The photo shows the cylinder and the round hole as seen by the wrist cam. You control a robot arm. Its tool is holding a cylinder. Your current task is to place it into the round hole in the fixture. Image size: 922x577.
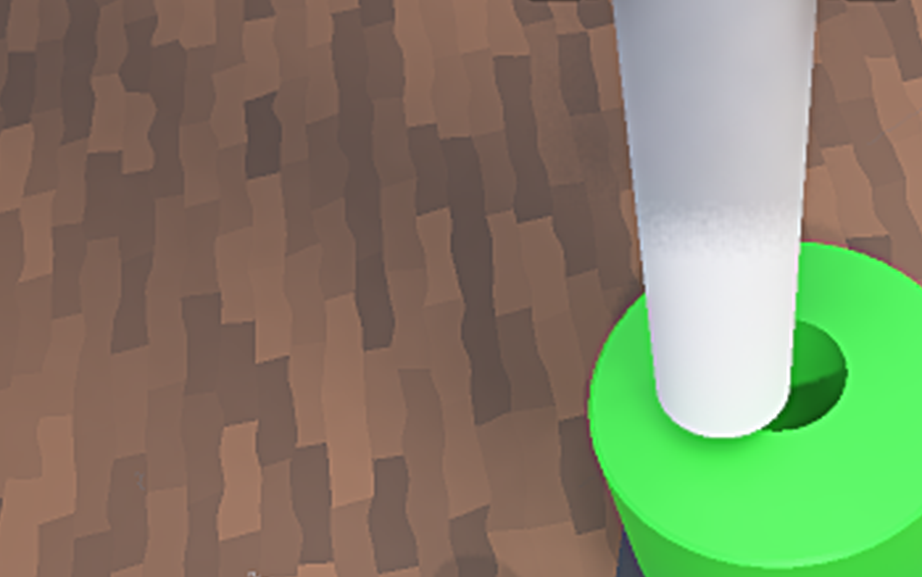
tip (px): (722, 382)
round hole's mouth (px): (779, 373)
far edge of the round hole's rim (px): (772, 318)
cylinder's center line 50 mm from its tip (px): (717, 126)
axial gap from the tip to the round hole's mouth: 7 mm
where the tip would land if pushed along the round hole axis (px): (726, 404)
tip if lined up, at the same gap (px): (777, 350)

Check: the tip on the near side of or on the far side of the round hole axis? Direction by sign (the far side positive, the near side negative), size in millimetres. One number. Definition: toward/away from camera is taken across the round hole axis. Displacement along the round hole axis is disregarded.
-5

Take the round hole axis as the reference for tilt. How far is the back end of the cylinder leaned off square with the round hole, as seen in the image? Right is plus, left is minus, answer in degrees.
4°

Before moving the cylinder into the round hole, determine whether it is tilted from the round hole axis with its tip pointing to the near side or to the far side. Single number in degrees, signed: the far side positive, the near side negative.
-3
